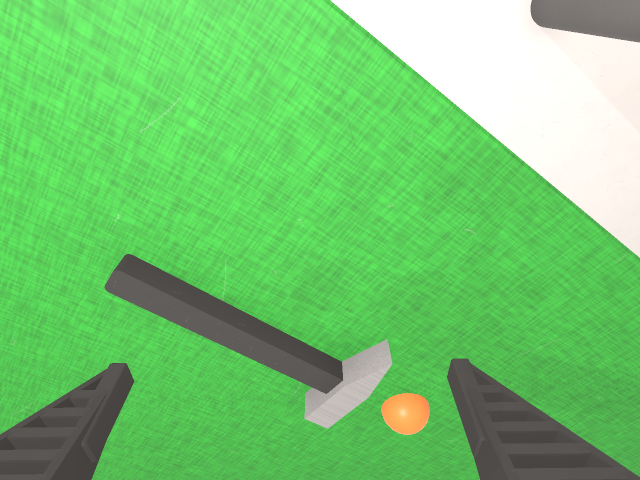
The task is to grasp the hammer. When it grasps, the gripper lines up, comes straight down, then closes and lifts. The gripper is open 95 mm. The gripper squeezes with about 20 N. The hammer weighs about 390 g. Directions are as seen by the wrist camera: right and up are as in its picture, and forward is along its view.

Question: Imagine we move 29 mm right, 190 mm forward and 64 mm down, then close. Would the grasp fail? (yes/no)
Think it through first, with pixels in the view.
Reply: Open fingertips: [285, 371] and [405, 369]
Their height above the table: 14 mm
Way in: a finger hits the hammer at [283, 371].
Answer: yes
